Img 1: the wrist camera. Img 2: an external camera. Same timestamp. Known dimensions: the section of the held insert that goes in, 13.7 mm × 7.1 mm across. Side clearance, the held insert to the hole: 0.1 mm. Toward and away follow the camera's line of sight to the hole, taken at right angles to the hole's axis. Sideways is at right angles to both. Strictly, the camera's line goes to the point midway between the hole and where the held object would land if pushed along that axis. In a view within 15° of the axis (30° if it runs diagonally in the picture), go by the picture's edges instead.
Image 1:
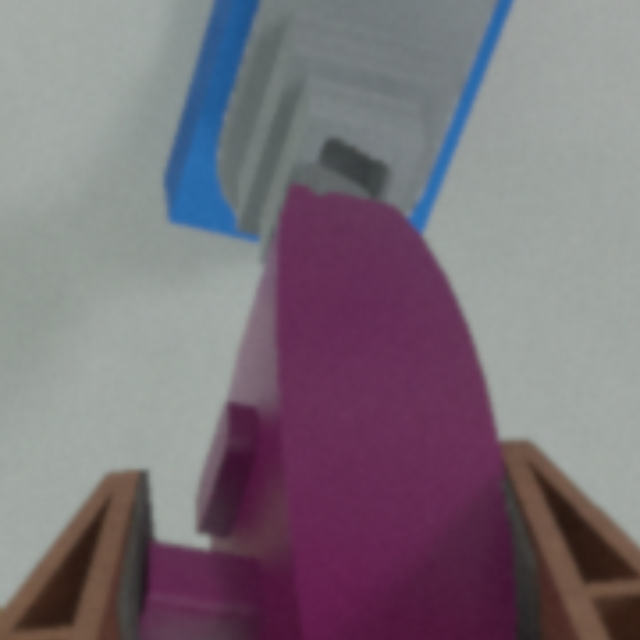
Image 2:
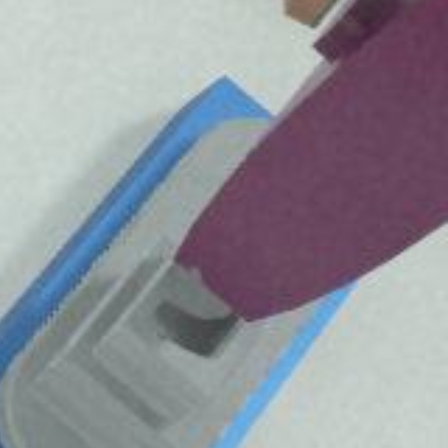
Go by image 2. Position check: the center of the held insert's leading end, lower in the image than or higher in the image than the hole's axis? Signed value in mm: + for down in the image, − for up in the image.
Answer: -2.2
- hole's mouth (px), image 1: [340, 204]
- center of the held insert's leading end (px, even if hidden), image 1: [321, 208]
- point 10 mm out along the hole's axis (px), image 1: [344, 259]
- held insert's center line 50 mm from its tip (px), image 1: [353, 554]
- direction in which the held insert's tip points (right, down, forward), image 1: [-0.07, -0.51, 0.85]
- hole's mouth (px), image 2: [207, 307]
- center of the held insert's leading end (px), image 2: [201, 285]
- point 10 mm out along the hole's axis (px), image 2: [253, 267]
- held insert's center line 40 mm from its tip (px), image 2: [421, 97]
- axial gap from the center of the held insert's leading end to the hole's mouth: 2.0 mm
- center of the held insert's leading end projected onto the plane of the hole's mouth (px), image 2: [192, 293]
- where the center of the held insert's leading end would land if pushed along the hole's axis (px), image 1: [320, 197]
